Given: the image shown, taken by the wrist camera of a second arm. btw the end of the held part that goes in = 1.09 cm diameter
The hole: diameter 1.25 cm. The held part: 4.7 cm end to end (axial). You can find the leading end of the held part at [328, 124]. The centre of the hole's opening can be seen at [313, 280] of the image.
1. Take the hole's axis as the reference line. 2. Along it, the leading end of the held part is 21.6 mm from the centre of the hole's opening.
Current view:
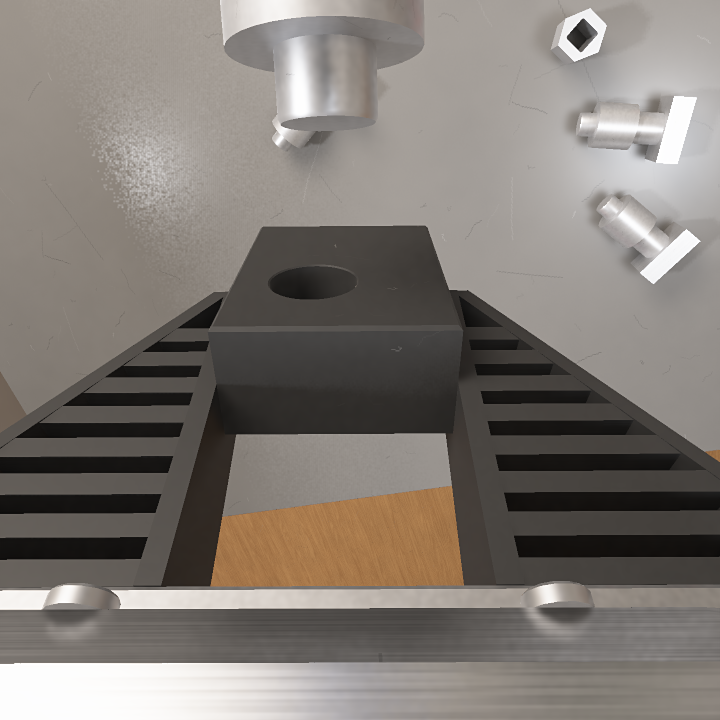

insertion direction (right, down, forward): [0.01, 0.86, 0.51]
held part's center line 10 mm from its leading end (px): [323, 21]
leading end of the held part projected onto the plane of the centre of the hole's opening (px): [334, 303]
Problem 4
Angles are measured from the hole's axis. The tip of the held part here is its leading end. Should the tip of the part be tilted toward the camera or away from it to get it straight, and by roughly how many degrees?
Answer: Away from the camera, 16°
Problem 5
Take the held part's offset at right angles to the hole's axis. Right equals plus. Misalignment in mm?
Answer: 2.7 mm
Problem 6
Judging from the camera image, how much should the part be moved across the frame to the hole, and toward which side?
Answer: 2.7 mm toward the left
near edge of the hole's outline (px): [313, 298]
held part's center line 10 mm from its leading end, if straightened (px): [324, 16]
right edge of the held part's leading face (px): [375, 122]
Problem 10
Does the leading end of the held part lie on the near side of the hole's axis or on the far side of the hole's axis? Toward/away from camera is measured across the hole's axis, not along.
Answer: near side
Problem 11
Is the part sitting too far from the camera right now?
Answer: No
